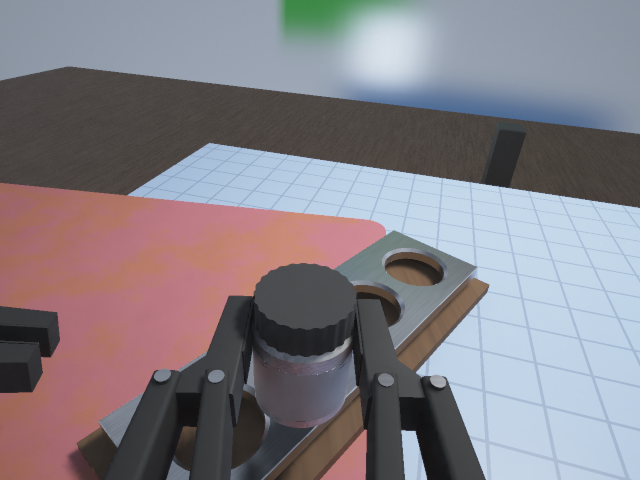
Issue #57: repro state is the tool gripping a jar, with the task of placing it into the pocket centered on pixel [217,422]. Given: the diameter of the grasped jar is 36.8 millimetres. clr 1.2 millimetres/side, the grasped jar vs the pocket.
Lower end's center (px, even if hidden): (300,389)
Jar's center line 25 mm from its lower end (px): (302,345)
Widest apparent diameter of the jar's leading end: 81 px
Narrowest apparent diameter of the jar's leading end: 68 px
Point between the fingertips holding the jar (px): (304,313)
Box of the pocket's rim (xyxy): [168, 383, 265, 468]
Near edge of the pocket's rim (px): (215,468)
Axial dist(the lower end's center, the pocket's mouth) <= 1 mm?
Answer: No
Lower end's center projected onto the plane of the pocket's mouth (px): (299,416)
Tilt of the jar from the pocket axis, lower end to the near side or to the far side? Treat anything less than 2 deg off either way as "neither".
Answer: neither
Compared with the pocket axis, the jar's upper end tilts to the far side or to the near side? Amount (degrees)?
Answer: 0 deg
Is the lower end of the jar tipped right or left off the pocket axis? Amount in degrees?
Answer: 0 deg
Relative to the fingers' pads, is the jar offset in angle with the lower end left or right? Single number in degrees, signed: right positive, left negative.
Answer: -1
